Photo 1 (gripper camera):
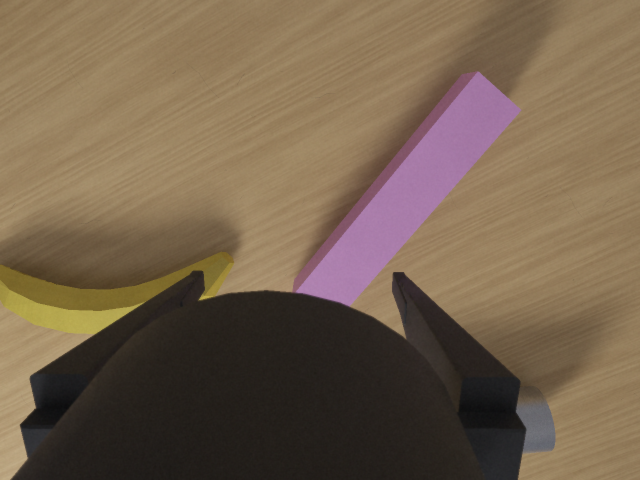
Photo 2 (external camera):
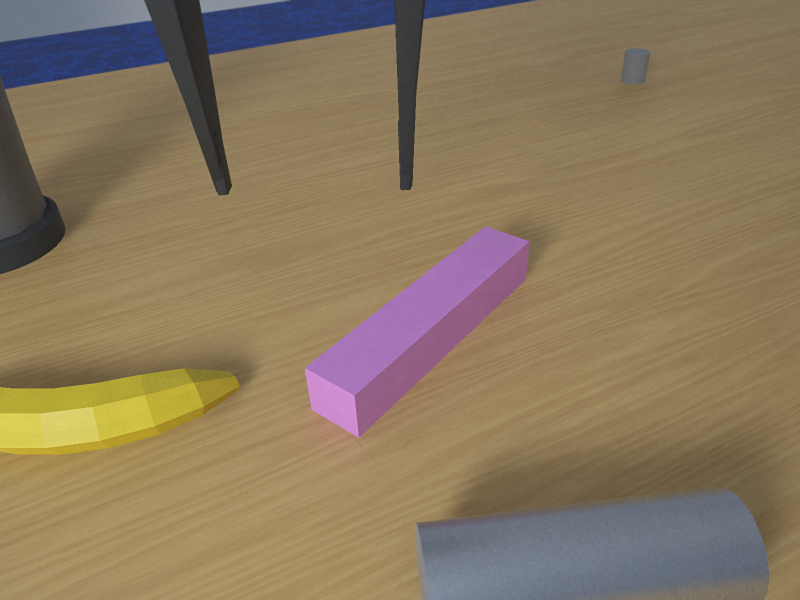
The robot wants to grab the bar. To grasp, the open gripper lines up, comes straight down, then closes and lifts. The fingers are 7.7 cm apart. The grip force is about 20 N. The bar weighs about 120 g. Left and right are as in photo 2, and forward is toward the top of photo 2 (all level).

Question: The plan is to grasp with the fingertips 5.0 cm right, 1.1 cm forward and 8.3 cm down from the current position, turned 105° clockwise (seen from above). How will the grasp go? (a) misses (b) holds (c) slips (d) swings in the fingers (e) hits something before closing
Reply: e
